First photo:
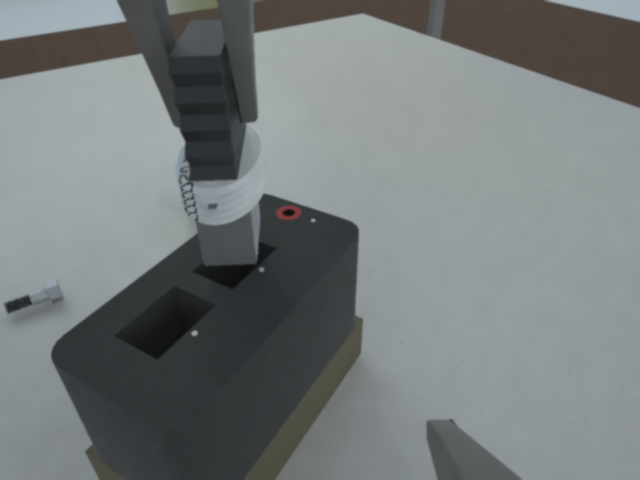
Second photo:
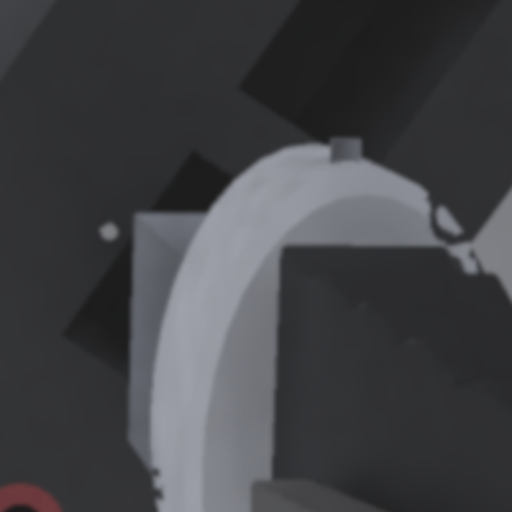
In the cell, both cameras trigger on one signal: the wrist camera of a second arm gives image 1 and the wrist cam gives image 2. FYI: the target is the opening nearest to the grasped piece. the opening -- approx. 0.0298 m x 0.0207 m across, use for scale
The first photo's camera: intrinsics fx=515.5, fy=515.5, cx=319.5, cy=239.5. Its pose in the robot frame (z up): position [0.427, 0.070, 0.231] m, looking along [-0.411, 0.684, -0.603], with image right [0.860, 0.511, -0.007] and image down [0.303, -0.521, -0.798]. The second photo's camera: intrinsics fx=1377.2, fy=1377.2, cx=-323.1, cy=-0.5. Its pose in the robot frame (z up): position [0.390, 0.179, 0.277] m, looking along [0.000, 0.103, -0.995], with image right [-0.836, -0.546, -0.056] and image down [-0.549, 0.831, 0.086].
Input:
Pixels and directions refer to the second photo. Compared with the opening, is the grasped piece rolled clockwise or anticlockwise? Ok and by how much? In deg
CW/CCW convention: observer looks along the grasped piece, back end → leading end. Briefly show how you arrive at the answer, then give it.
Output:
Across its leading end, its midline runs from (205, 430) to (212, 217)
Matched to the opening, that would run from (145, 412) to (273, 235)
So it's rolled about 33° anticlockwise
=> Anticlockwise, 33°
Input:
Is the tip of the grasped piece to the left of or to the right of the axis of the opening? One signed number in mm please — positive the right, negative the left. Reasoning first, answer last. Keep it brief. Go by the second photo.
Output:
Leading end at (208, 324), opening at (192, 286)
Gap along the axis ≈ 6.0 mm
Pushed straight in, it lands at (193, 309)
Its miss has a component of 1.7 px to the right
Scale that way ≈ 7.81 px/mm
Offset = 1.7 / 7.81 = 0.2 mm
=> 0.2
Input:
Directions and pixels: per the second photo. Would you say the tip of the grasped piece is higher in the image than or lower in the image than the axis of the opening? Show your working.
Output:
Leading end at (208, 324), opening at (192, 286)
Gap along the axis ≈ 6.0 mm
Pushed straight in, it lands at (193, 309)
Its miss has a component of 23.3 px toward the bottom of the picture
Scale that way ≈ 7.49 px/mm
Offset = 23.3 / 7.49 = 3.1 mm
=> Lower
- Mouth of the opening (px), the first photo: (235, 259)
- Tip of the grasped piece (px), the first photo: (234, 243)
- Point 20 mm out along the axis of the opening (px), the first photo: (230, 219)
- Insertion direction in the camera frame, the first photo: [0.01, 0.80, 0.60]
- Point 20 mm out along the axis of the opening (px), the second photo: (247, 337)
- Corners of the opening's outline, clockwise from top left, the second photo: (193, 149), (326, 237), (192, 421), (61, 334)
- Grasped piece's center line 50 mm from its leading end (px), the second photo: (395, 506)
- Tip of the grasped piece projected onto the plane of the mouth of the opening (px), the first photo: (235, 254)
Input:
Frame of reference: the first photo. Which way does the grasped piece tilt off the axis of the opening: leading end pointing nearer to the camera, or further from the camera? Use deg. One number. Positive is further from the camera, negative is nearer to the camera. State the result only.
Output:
0
